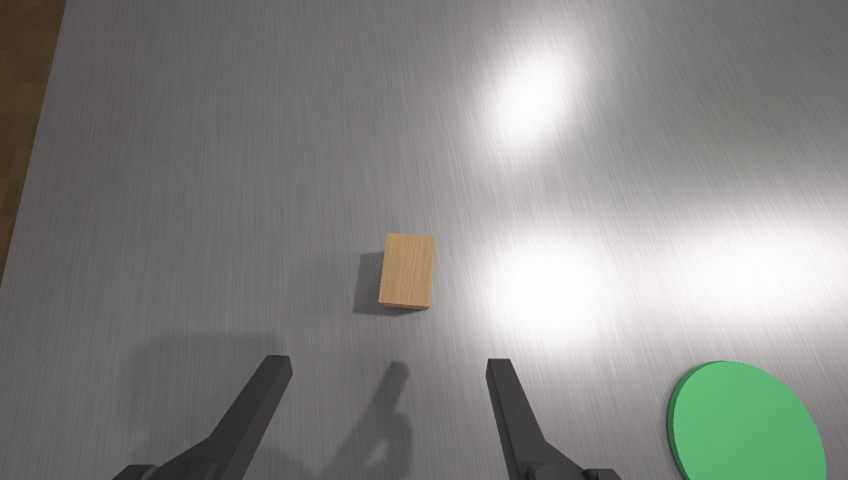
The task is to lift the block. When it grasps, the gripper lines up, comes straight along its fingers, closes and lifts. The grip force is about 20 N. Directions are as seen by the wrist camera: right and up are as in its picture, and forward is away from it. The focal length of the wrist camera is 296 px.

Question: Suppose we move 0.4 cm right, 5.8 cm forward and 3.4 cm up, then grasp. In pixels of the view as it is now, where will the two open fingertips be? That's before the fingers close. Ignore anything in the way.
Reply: [345, 260] and [472, 262]

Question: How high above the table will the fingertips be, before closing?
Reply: 3.2 cm

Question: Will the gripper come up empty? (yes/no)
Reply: no

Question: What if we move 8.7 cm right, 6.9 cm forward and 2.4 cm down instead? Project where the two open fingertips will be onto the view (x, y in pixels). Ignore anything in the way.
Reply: [489, 355] and [607, 357]

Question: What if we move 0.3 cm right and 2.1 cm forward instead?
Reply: [319, 344] and [482, 346]

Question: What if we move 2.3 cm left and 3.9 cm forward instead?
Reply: [279, 331] and [423, 334]

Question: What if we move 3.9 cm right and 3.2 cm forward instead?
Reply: [405, 336] and [555, 338]
